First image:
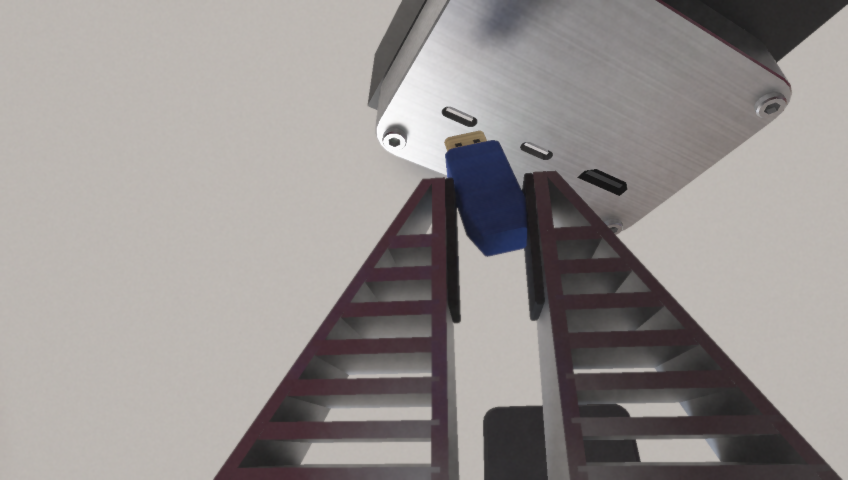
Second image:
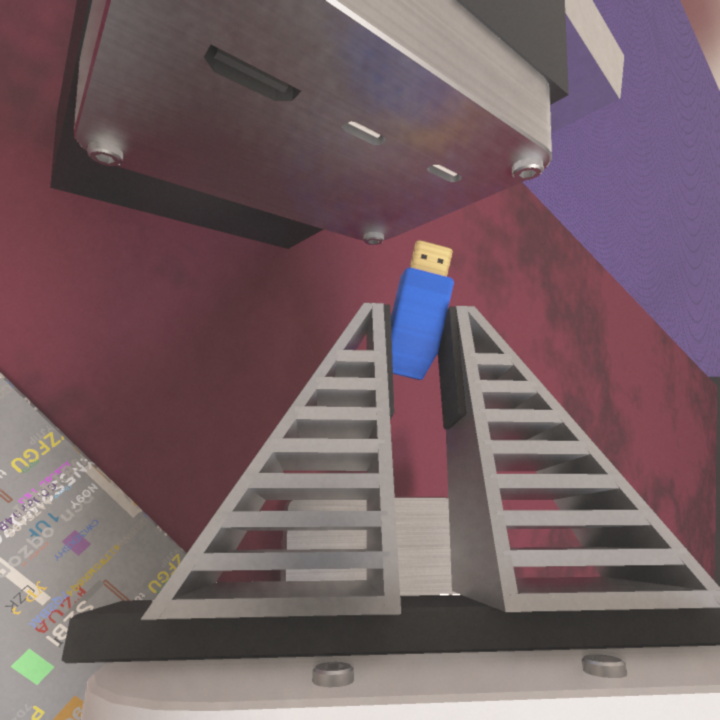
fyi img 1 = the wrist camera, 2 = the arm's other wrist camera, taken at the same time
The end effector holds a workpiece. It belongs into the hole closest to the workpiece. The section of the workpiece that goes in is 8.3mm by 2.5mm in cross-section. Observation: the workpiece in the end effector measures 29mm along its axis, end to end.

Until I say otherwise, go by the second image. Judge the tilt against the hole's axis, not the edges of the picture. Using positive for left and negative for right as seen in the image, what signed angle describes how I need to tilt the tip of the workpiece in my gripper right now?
13°
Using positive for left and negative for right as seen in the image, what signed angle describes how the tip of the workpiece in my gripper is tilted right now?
-13°
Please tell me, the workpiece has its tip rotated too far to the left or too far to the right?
Too far to the right.
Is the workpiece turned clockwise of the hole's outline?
No.
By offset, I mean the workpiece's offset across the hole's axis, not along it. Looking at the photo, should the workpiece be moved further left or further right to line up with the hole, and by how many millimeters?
Further right, 2.3 mm
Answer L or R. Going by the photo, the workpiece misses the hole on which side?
L
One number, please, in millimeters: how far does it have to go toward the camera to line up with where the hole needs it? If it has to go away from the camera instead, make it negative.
+5.2 mm
